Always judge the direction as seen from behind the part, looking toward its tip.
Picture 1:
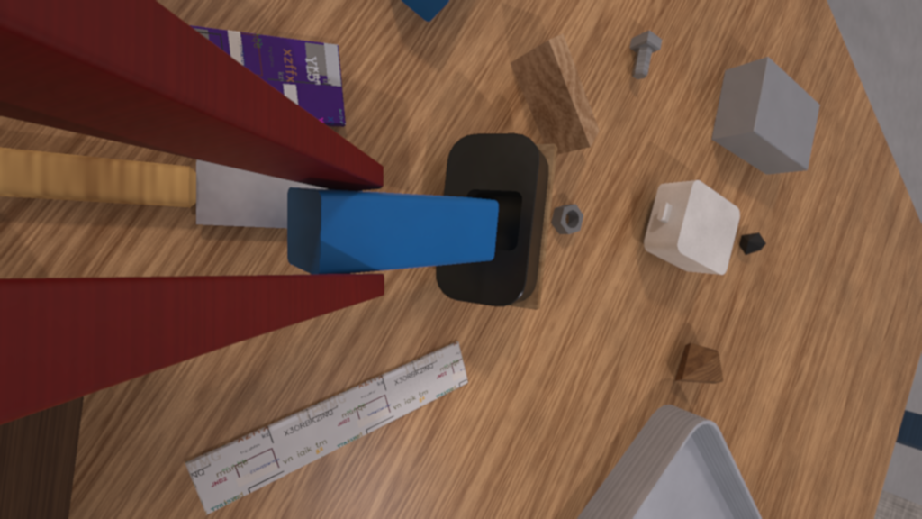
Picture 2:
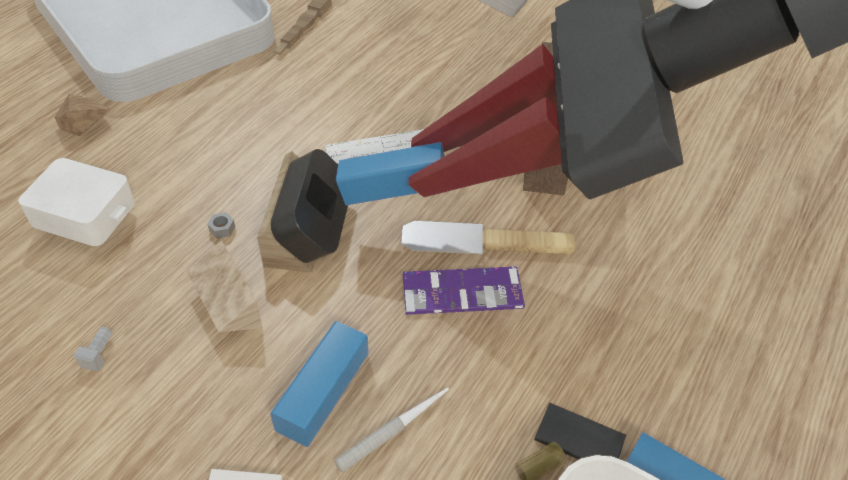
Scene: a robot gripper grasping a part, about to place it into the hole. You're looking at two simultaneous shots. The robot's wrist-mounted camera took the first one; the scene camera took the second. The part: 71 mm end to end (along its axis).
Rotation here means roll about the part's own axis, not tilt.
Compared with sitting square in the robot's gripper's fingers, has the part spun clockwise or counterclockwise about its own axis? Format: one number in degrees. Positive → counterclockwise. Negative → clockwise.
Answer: -11.9
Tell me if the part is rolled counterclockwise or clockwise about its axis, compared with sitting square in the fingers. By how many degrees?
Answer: Clockwise, 11.9°
